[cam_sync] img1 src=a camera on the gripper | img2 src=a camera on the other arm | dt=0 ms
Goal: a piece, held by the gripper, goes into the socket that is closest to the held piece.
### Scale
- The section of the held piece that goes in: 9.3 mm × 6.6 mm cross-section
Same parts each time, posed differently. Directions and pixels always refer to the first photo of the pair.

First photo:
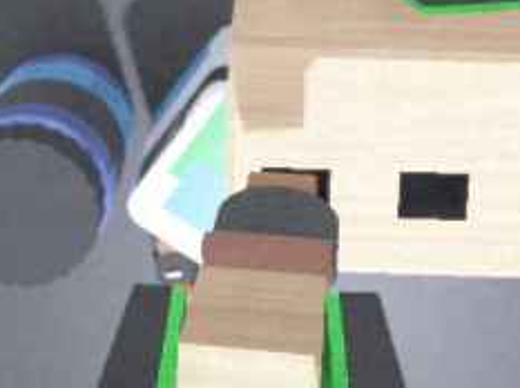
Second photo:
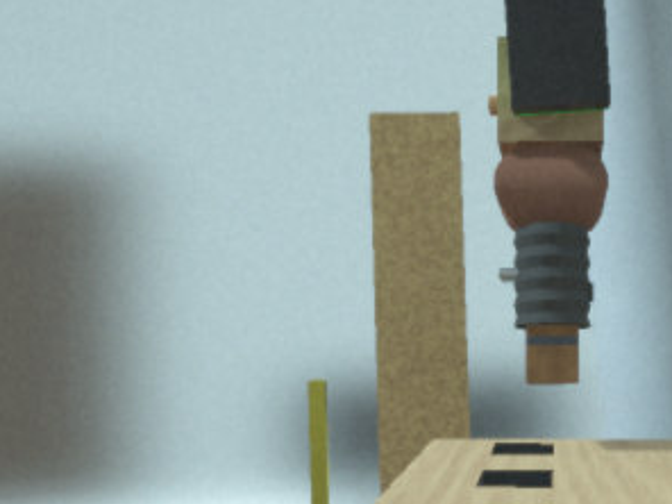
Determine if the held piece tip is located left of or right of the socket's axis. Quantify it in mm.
Left, 2 mm
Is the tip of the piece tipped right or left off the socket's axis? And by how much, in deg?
Right, 5°
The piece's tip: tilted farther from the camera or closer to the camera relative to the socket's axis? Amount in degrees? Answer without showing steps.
0°
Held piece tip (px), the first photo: (282, 194)
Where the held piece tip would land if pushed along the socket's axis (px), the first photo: (281, 168)
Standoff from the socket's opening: 8 mm

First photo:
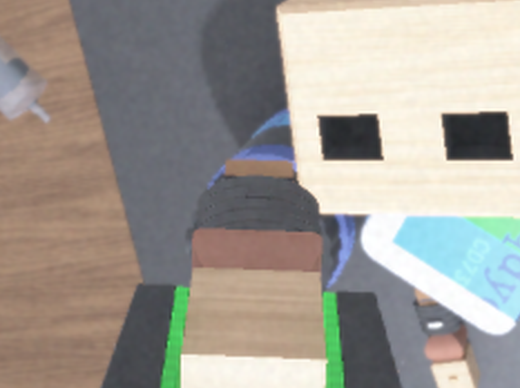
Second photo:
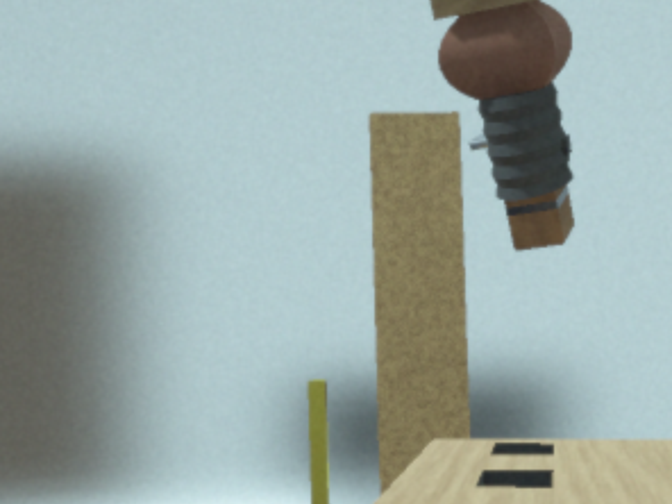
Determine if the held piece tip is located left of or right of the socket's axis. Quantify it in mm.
Left, 6 mm
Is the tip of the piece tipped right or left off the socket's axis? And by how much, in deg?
Left, 19°
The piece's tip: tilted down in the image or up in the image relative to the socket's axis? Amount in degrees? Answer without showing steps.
Up, 8°
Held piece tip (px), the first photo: (259, 180)
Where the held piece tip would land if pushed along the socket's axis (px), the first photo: (314, 121)
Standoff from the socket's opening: 27 mm
